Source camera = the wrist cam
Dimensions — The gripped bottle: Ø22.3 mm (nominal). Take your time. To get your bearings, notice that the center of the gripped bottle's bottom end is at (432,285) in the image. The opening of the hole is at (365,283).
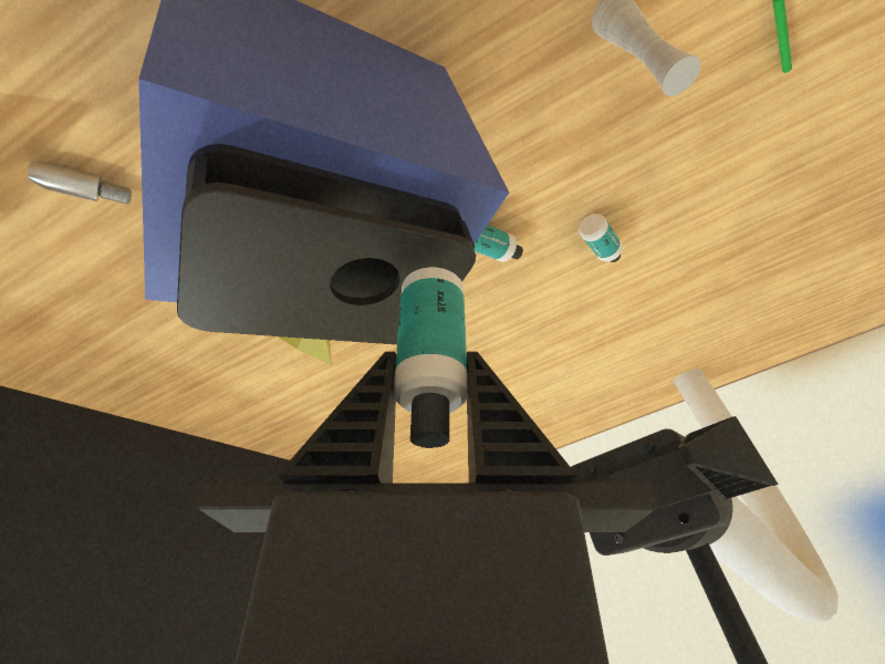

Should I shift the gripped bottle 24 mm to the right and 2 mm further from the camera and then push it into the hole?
Not yet. That move goes the wrong way. Swing the gripped bottle's tail end 14° to the right and 5° further from the camera, pivoting on its leading end. Shift the gripped bottle 24 mm to the left and 2 mm further from the camera. Then push it straight in.
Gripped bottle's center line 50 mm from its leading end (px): (430,409)
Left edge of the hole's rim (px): (331,291)
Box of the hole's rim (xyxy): [330, 258, 400, 305]
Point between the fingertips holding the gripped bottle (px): (431,357)
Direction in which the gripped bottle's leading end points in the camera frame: [0.00, -0.79, 0.61]
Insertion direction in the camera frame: [-0.24, -0.81, 0.54]
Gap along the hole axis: 11 mm
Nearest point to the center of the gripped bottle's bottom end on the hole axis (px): (369,304)
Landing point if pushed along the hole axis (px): (426,265)
